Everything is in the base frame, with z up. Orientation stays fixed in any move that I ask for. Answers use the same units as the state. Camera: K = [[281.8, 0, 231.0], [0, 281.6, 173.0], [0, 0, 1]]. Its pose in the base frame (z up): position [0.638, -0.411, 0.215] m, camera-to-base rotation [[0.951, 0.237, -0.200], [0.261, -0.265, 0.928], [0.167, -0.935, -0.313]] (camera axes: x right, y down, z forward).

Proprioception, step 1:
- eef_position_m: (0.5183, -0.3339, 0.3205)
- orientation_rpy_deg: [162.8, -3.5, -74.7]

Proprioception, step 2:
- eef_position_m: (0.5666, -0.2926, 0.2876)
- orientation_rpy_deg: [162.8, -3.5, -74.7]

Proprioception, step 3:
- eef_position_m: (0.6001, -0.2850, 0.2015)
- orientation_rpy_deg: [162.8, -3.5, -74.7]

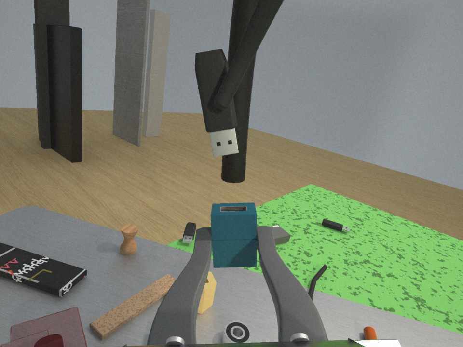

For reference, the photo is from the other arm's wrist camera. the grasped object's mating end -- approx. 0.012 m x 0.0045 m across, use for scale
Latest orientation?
[162.8, -3.5, -74.7]
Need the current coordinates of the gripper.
(0.6001, -0.2850, 0.2015)
